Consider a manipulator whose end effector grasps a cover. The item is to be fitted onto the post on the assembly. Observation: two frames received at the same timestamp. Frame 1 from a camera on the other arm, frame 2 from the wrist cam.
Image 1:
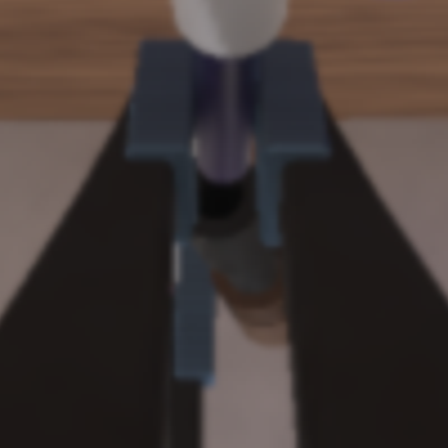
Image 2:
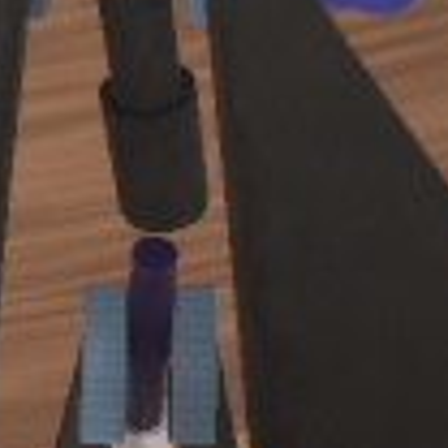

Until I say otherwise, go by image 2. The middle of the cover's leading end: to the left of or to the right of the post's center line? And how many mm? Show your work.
Leading end at (164, 202), post at (154, 252)
Gap along the axis ≈ 11.9 mm
Pushed straight on, it lands at (160, 258)
Its miss has a component of 5.8 px to the right
Scale that way ≈ 6.73 px/mm
Offset = 5.8 / 6.73 = 0.9 mm
Answer: Right, 0.9 mm
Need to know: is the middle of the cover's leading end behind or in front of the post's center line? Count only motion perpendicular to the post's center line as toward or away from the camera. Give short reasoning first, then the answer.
Image 2: leading end at (164, 202), post at (154, 252)
Image 1: leading end at (216, 193), post at (223, 156)
Let g be the gap along the axis, d the offset away from image 2's camera, and s the offset to the right in image 2
s ≈ 0.9 mm
In image 2 it looks 7.3 mm out along the axis: 0.69 g + 0.72 d = 7.3
In image 1 it looks 5.2 mm out along the axis: 0.34 g - 0.94 d + 0.09 s = 5.2
Solving: g = 11.8 mm, d = -1.2 mm
Answer: In front
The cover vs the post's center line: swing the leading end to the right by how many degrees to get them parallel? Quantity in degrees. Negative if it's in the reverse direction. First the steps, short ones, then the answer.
Leading end at (164, 202)
30 mm back along its center line: (139, 35)
If it were straight, that would be at (176, 34)
The difference has a component of 36.5 px to the left
At about 7.81 px/mm, that's 36.5 / 7.81 = 4.7 mm
Its back end leans asin(4.7 / 30) = 9° that way, so its leading end points to the right
Answer: -9
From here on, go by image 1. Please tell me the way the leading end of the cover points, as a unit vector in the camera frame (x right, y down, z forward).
[-0.13, -0.44, -0.89]
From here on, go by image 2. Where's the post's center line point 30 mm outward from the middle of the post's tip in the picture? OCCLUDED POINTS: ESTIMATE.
(165, 100)
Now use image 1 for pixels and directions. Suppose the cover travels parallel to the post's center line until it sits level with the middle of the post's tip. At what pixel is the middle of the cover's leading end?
(217, 165)
